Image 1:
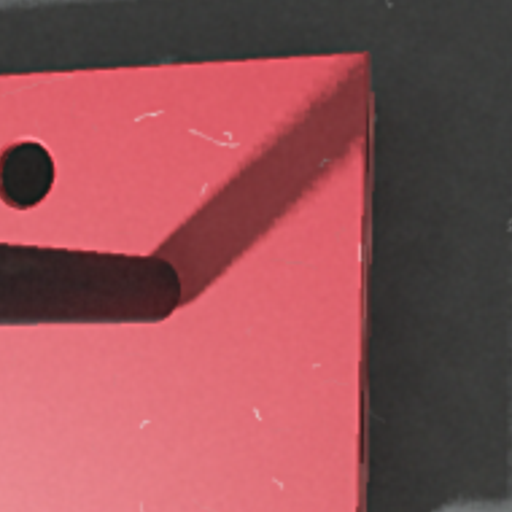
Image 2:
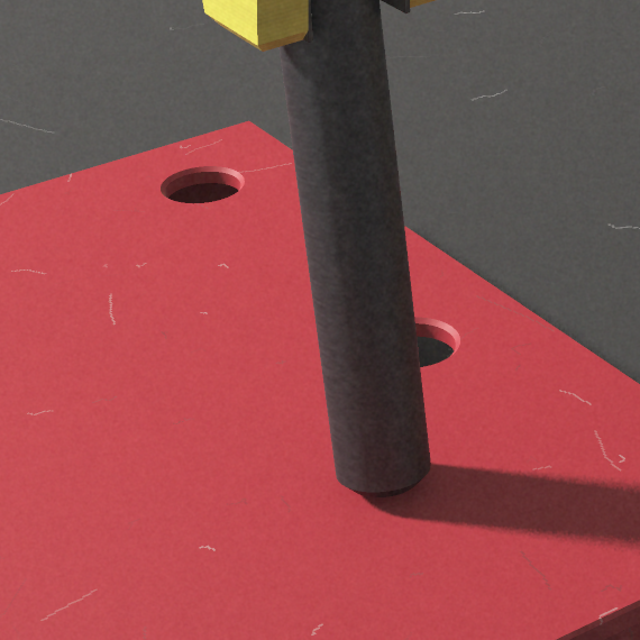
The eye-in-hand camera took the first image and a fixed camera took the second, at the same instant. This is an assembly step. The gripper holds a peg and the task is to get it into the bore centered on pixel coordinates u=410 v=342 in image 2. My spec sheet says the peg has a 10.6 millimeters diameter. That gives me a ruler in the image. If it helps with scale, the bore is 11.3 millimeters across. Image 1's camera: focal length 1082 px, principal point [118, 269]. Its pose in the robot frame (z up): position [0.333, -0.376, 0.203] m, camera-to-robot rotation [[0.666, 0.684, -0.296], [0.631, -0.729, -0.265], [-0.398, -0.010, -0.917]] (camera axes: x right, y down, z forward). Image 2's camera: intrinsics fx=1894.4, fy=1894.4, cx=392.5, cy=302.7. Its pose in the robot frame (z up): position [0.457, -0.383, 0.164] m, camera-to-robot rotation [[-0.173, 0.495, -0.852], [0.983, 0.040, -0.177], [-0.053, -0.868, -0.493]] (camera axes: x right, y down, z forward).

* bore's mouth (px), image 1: [23, 172]
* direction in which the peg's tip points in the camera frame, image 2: [0.11, 0.92, 0.38]
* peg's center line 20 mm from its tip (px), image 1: [87, 287]
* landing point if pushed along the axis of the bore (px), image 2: [385, 485]
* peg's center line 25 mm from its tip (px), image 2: [359, 272]
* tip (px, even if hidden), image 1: [155, 290]
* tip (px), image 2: [384, 480]
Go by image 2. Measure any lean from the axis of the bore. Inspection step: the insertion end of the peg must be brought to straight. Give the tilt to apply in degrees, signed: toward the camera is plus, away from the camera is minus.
-7°
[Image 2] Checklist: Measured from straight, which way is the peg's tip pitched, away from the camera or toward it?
The tip is pitched 7° toward the camera.
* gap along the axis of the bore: 0.7 mm
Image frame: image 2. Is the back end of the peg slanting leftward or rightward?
It slants leftward.
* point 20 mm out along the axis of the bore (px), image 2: [402, 199]
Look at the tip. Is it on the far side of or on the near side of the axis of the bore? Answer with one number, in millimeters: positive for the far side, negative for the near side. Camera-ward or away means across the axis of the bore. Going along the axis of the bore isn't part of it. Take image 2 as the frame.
-30.9
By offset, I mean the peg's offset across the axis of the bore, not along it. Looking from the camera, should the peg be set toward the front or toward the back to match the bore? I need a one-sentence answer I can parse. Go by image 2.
It should be set toward the back.
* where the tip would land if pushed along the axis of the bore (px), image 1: [157, 290]
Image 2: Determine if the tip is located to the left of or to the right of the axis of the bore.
left
